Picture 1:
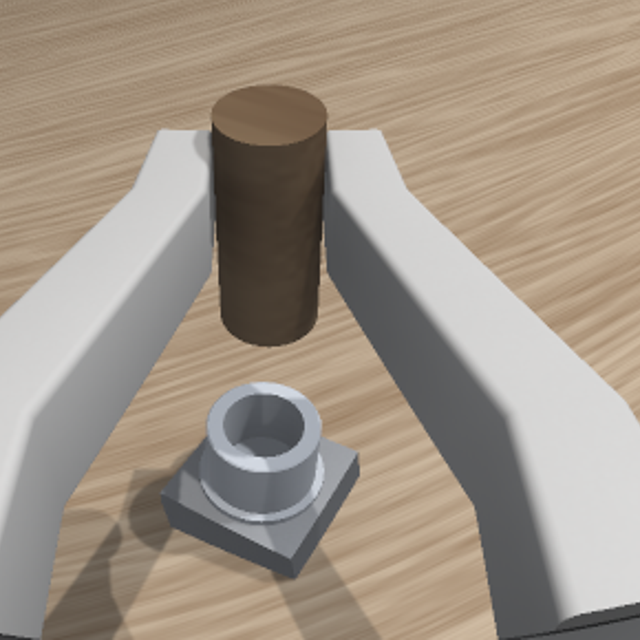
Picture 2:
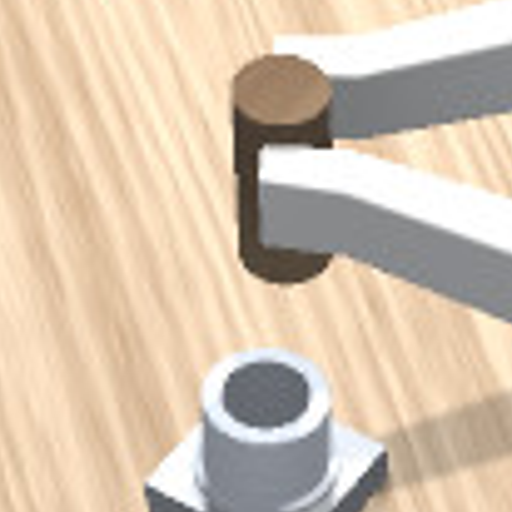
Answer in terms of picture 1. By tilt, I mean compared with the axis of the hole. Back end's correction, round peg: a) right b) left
a
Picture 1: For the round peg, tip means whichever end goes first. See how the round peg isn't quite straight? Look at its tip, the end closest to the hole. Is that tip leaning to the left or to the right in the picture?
Right
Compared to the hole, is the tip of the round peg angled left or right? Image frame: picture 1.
Right.
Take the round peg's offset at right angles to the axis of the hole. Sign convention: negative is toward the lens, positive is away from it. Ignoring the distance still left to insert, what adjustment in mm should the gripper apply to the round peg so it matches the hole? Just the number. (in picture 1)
4.0
